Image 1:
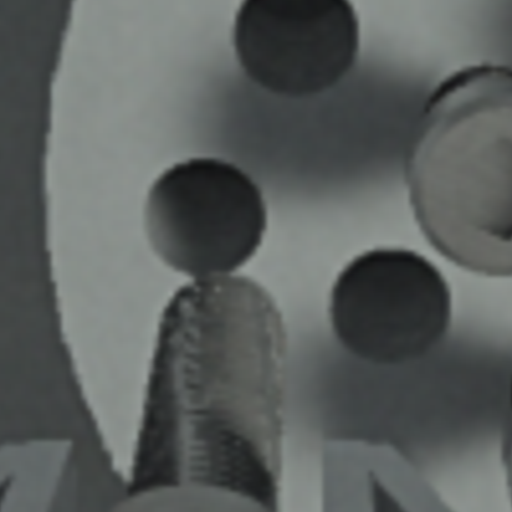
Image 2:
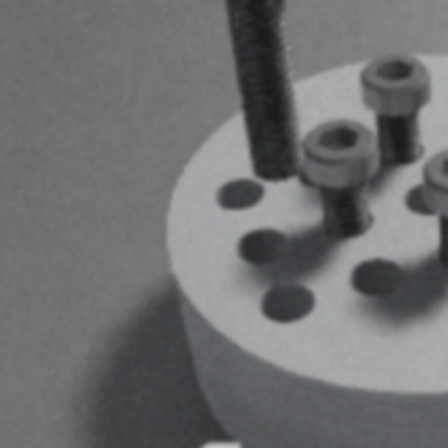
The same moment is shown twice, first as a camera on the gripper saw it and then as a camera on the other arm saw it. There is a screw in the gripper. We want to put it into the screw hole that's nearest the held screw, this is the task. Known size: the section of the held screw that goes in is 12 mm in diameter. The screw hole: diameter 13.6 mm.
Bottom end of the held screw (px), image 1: (222, 329)
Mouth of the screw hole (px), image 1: (204, 218)
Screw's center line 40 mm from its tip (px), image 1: (204, 491)
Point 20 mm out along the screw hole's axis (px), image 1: (196, 271)
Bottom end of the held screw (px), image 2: (278, 167)
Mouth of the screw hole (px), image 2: (287, 303)
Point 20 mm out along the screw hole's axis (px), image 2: (277, 240)
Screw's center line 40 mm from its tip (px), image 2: (256, 9)
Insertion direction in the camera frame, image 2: [0.04, 0.71, 0.71]
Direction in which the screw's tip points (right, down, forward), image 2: [0.04, 0.71, 0.71]
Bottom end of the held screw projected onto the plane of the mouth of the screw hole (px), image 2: (297, 295)
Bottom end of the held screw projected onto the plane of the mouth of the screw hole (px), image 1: (234, 218)
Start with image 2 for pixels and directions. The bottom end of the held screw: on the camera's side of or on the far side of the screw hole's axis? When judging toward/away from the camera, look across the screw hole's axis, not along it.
Far side
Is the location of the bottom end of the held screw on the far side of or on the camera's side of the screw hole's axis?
Far side
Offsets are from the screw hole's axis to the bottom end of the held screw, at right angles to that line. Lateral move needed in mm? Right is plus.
-2.6 mm
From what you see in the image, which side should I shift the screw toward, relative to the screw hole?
The left
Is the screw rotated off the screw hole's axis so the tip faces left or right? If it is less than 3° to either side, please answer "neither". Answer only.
neither
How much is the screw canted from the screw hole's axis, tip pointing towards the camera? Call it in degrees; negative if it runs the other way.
0.0
